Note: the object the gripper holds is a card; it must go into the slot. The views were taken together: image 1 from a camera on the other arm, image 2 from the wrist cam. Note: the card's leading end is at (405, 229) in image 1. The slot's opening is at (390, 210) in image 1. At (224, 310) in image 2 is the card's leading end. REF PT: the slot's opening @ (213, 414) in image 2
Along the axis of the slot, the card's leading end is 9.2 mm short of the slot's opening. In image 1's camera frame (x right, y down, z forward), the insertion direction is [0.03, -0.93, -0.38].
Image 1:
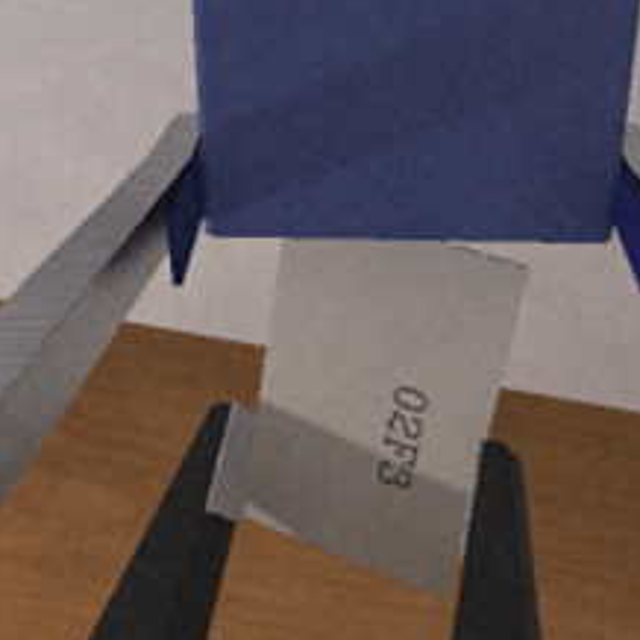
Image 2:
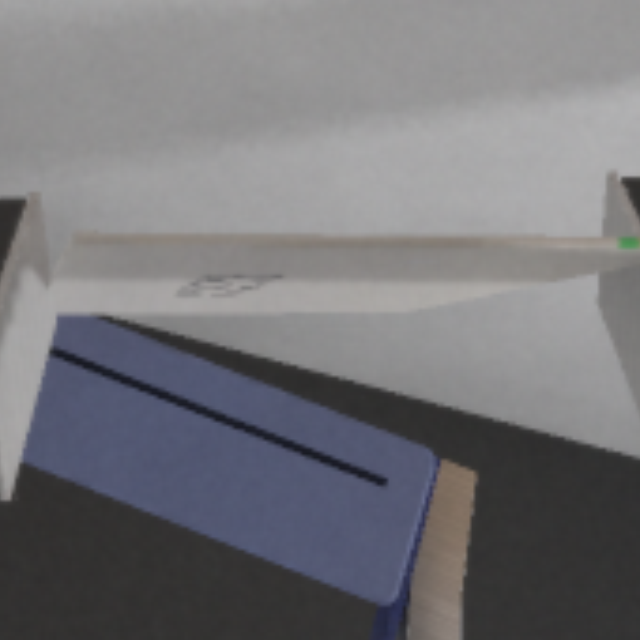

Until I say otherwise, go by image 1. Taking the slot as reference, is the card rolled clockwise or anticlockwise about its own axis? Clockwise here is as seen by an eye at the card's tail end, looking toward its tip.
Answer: Anticlockwise

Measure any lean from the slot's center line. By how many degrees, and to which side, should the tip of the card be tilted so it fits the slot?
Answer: 8° to the left

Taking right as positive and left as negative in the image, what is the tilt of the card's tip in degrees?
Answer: 8°

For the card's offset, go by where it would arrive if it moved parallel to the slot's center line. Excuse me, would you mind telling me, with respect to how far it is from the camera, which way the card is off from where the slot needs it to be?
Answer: Too far from the camera

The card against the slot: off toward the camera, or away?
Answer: away

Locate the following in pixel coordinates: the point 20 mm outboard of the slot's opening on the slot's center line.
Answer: (387, 304)

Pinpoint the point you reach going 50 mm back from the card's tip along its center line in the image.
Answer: (366, 430)

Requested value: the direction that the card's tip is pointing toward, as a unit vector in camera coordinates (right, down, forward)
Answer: [0.17, -0.92, -0.36]

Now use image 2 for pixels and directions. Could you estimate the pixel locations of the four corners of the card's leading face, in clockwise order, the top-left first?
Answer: (43, 308), (394, 306), (394, 312), (43, 315)

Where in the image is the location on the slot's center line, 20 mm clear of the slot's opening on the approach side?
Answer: (218, 407)

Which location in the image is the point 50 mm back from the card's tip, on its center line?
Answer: (308, 280)

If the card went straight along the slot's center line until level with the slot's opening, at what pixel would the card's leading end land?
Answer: (222, 318)

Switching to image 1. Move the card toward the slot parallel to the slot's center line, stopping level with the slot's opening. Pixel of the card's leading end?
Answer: (407, 187)

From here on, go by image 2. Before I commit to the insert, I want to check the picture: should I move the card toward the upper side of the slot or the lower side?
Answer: Move it toward the lower side in the picture.

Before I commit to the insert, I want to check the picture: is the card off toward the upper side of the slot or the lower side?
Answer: It's off toward the upper side in the picture.
